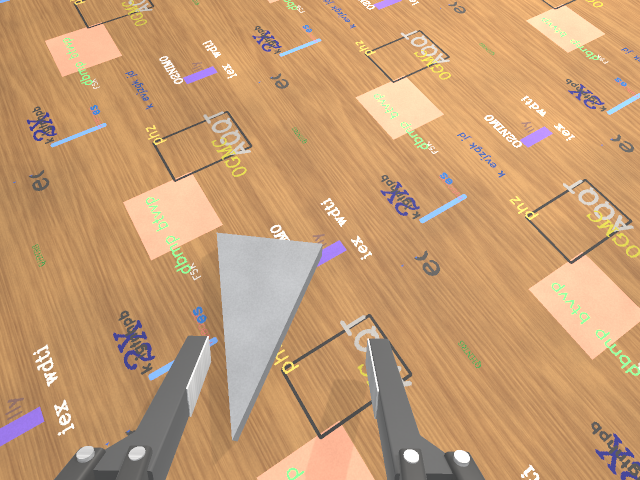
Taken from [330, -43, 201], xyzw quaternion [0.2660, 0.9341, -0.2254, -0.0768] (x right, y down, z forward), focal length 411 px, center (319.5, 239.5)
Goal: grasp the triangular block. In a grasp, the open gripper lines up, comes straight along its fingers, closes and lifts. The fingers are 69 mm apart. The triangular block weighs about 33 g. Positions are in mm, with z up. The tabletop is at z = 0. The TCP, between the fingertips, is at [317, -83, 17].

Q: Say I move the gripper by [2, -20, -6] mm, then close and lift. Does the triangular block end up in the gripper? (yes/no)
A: yes

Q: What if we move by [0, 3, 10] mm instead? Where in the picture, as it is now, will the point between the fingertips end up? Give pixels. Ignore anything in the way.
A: [291, 351]

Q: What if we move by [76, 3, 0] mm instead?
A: [123, 461]
